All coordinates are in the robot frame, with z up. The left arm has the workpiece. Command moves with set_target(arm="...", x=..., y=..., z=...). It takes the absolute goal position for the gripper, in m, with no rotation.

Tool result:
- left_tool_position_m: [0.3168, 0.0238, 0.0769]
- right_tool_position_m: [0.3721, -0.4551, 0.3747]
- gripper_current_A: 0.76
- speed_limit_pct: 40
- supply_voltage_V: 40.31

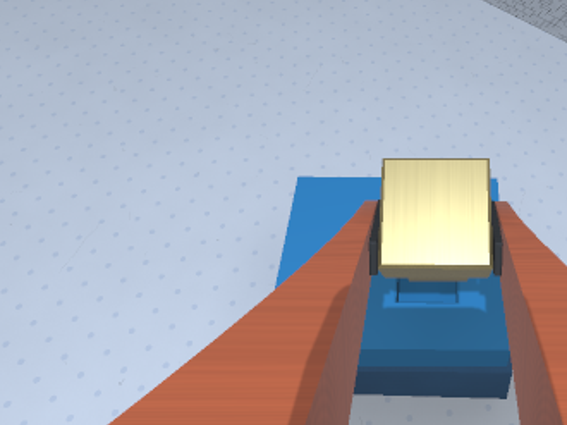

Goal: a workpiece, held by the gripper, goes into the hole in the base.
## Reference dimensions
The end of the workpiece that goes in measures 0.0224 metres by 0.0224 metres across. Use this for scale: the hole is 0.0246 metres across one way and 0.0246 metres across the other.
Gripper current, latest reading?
0.76 A
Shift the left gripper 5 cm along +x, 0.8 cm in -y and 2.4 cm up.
set_target(arm="left", x=0.3668, y=0.0158, z=0.1009)
